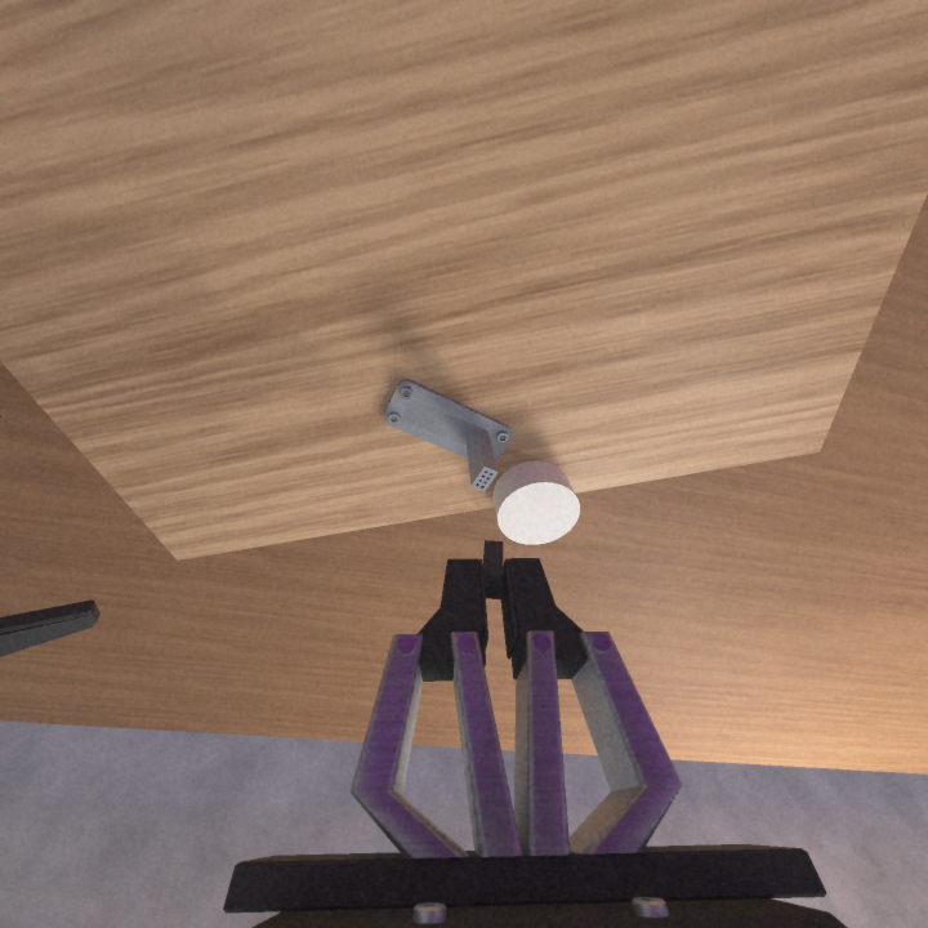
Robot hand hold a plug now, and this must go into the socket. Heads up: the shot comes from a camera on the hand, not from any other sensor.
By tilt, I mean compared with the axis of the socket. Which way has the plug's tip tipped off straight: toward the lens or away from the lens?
Away from the lens, by 5.0°.
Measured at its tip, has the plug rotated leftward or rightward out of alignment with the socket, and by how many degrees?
Rightward, 6.5°
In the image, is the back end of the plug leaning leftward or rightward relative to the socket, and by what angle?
Leftward, 6.5°
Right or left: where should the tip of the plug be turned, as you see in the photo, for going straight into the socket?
left
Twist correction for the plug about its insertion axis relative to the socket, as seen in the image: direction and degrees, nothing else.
clockwise 27.4°
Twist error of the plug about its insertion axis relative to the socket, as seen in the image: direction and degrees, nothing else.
counterclockwise 27.4°
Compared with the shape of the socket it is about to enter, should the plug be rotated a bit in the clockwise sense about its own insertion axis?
Yes
